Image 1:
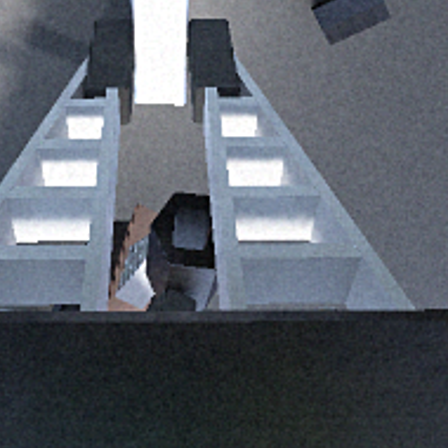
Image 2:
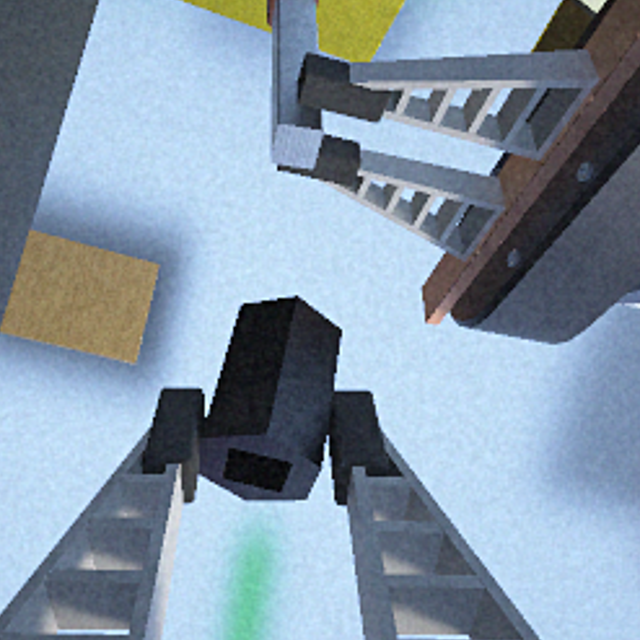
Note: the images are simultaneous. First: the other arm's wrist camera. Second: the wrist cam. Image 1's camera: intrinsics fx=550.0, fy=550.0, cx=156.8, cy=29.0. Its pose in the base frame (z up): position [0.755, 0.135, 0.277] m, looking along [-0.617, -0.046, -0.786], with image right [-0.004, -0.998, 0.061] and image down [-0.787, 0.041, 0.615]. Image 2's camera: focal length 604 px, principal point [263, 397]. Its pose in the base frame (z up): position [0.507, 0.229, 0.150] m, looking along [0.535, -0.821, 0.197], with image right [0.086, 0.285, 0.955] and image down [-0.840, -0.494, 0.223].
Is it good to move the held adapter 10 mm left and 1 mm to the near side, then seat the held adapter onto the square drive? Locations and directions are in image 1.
No. Swing the held adapter's tail end 4° right and 11° to the near side, pivoting on its leading end. Then make that move, and push it straight on.
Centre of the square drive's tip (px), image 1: [161, 87]
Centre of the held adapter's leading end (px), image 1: [194, 228]
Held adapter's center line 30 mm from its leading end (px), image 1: [185, 267]
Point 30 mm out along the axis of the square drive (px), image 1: [162, 168]
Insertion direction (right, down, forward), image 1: [-0.01, -0.83, -0.55]
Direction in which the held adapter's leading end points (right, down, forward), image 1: [0.06, -0.71, -0.70]
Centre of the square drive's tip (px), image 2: [296, 147]
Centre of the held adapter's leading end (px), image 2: [286, 336]
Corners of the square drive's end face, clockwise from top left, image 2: [278, 123], [324, 130], [313, 169], [270, 163]
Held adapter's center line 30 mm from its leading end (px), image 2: [263, 437]
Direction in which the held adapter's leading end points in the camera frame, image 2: [0.18, -0.78, 0.60]
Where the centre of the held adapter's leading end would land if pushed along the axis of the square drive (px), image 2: [284, 176]
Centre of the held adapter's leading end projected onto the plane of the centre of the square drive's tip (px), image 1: [201, 85]
